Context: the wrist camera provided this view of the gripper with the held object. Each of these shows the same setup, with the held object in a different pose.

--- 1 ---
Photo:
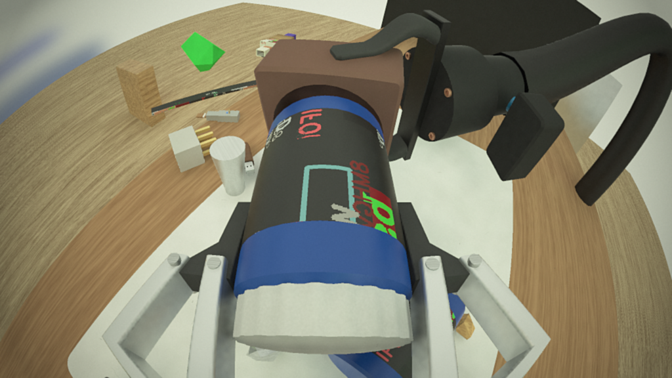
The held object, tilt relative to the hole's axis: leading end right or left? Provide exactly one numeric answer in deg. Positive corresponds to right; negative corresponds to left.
-9
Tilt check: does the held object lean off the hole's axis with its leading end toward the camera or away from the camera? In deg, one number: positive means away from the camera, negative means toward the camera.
9
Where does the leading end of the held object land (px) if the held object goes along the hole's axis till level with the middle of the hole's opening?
(330, 127)

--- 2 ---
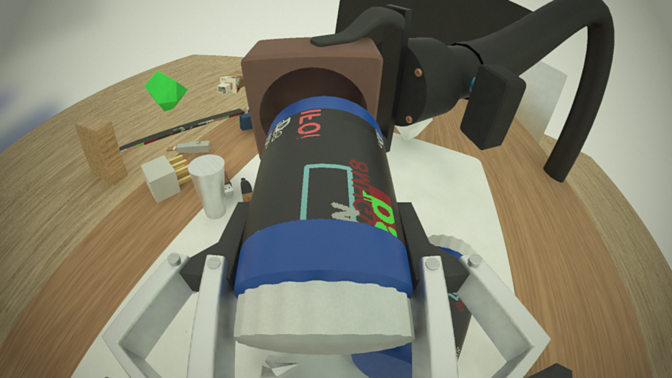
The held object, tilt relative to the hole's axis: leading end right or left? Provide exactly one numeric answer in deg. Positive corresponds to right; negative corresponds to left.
0
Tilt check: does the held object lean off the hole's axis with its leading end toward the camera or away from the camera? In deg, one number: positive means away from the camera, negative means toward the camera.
-2
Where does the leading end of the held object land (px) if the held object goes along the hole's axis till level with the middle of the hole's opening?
(325, 123)

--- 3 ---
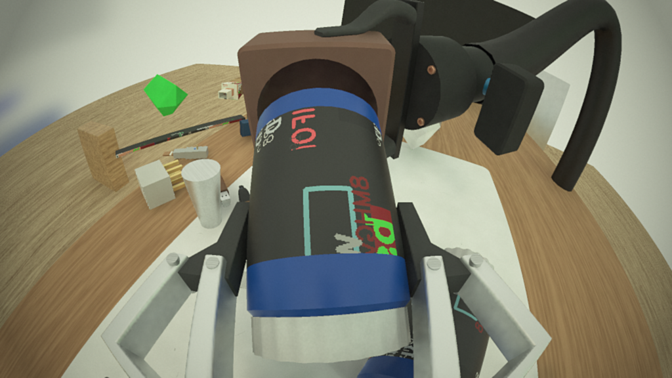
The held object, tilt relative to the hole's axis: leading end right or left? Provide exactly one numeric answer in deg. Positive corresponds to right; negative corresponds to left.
-6
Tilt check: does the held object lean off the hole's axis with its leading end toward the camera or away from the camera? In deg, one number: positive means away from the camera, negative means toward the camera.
-18
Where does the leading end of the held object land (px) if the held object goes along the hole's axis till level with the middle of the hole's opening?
(318, 121)

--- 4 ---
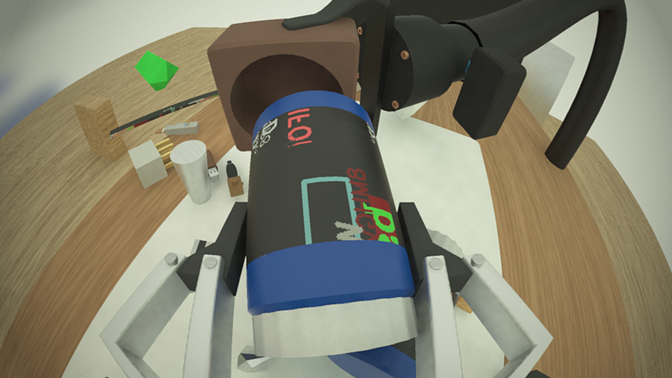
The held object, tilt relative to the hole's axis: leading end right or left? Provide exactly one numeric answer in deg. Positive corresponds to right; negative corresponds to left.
-7
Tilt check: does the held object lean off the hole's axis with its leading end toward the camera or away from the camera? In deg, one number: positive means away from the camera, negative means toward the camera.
-3
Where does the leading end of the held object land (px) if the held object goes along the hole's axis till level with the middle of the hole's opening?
(314, 115)

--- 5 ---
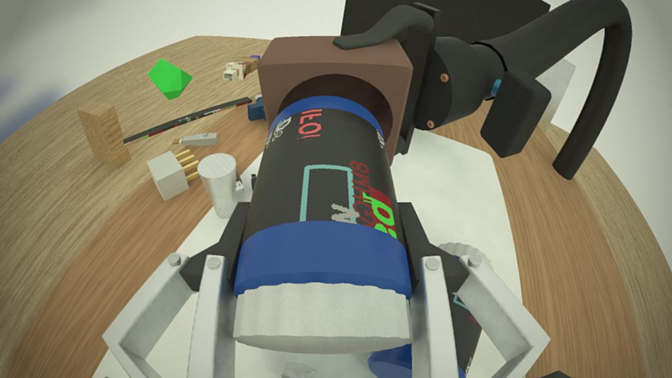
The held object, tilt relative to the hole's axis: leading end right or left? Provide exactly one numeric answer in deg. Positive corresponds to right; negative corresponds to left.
0
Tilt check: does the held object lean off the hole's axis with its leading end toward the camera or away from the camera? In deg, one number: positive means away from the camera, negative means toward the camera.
2
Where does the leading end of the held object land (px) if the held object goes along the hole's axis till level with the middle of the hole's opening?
(326, 131)

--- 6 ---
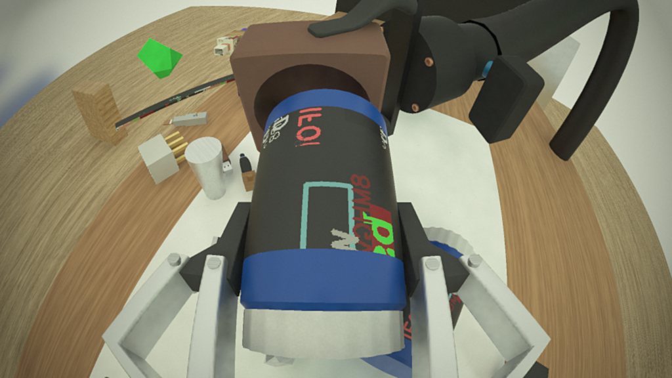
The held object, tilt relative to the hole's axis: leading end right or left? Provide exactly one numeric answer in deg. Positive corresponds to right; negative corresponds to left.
0
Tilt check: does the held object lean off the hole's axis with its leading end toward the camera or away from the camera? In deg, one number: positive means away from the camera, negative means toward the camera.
-2
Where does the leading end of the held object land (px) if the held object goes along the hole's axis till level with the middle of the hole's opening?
(326, 114)

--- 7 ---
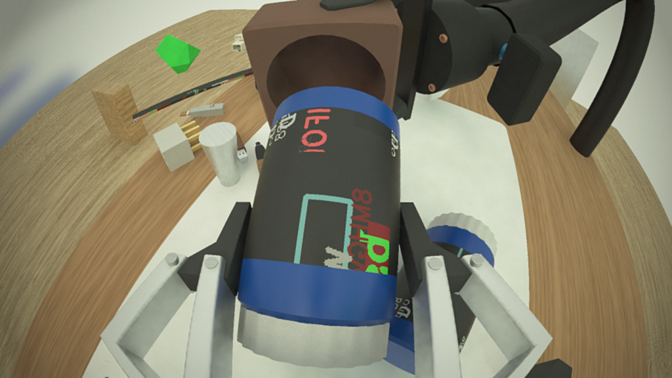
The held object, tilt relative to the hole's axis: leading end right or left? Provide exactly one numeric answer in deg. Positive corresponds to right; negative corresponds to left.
3
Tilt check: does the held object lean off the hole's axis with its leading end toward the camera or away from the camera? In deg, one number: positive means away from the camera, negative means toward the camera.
-11
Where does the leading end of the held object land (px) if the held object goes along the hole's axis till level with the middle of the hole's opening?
(338, 97)

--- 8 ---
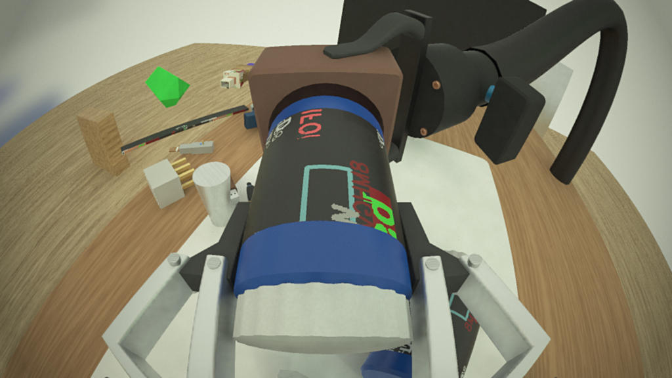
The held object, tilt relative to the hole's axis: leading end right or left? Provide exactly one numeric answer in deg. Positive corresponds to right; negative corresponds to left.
0
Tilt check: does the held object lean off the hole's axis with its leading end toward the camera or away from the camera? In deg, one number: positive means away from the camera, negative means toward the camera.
0
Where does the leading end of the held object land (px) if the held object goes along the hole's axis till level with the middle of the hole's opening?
(325, 134)
